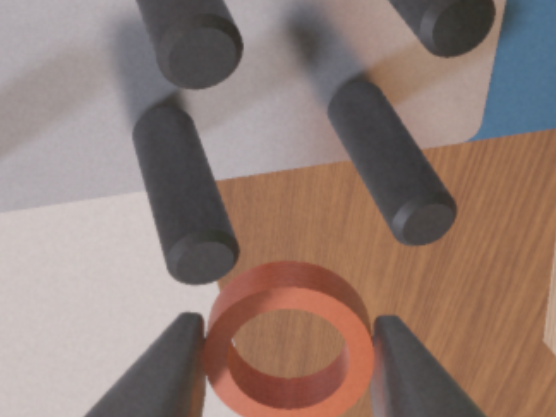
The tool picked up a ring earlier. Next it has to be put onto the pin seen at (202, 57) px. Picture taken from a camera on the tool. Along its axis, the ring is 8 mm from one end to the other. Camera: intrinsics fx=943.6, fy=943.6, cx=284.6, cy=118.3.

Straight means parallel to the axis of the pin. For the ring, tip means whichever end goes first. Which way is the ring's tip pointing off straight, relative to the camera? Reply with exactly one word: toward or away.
away
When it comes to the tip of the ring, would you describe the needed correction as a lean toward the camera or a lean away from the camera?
Toward
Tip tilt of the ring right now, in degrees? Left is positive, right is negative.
-12°
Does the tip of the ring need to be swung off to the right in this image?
No.
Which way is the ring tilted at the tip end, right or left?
Right
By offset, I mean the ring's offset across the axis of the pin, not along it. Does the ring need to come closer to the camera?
Yes.
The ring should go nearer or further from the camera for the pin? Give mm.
Nearer, 26.7 mm.
